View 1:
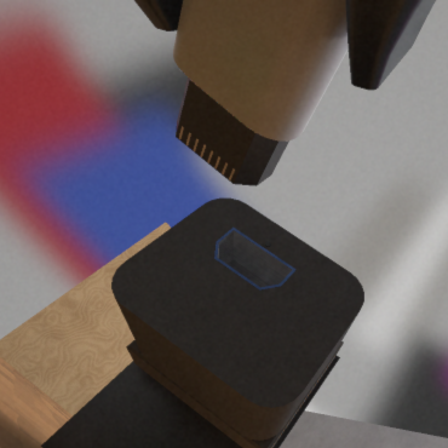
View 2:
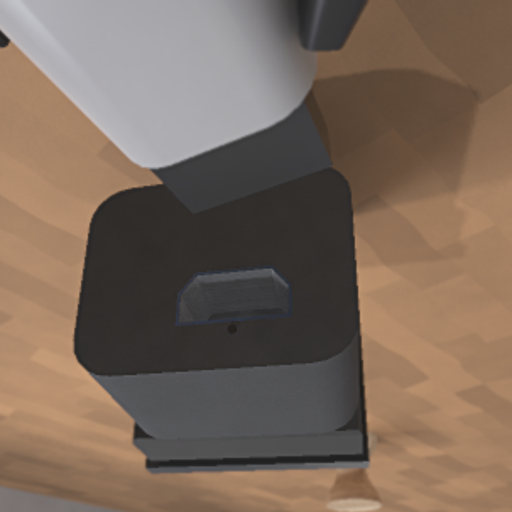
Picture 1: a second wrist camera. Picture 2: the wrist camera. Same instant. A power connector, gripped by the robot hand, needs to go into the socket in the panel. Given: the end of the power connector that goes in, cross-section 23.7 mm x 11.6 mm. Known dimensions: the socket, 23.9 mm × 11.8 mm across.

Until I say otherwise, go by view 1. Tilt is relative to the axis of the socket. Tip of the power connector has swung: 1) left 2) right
1
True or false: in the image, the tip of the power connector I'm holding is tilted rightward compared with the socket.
False
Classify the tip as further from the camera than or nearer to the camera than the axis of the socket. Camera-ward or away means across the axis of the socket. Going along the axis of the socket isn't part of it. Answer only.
further
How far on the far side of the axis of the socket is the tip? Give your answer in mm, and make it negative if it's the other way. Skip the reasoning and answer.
5.6
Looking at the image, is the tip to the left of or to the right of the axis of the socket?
left
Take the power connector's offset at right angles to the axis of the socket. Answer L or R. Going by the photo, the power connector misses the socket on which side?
L
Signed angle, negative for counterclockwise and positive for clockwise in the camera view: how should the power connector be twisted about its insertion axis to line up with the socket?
4°
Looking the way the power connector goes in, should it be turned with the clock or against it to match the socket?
With it
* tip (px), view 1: [219, 152]
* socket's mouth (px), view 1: [251, 260]
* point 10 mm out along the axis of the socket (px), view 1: [252, 240]
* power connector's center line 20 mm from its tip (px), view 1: [247, 77]
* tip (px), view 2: [256, 160]
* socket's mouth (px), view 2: [233, 294]
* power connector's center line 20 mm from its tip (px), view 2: [201, 75]
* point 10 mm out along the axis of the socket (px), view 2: [224, 267]
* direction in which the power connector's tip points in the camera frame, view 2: [0.42, 0.18, 0.89]
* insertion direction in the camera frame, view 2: [0.22, 0.38, 0.90]
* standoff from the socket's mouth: 35.7 mm
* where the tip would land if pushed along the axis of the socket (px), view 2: [281, 284]
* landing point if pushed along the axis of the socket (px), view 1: [221, 245]
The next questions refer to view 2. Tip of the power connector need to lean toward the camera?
Yes
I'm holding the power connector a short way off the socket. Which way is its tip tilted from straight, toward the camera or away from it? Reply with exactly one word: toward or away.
away
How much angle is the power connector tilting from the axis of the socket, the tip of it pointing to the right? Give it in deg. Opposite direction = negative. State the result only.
15
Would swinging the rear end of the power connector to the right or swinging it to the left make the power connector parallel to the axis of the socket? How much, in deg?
15° right
